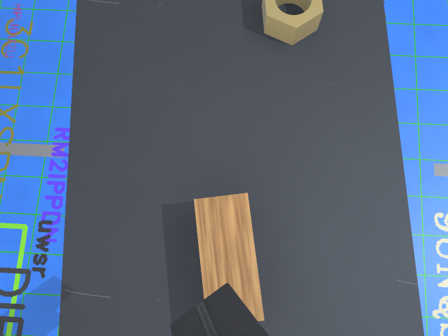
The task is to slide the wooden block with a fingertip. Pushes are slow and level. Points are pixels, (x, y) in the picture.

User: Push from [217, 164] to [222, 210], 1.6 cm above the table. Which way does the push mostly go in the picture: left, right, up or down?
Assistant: down

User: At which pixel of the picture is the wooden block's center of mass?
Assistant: [228, 258]

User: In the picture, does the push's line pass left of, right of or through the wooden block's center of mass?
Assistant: Through it

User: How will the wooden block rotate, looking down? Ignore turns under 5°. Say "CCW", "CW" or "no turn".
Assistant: no turn
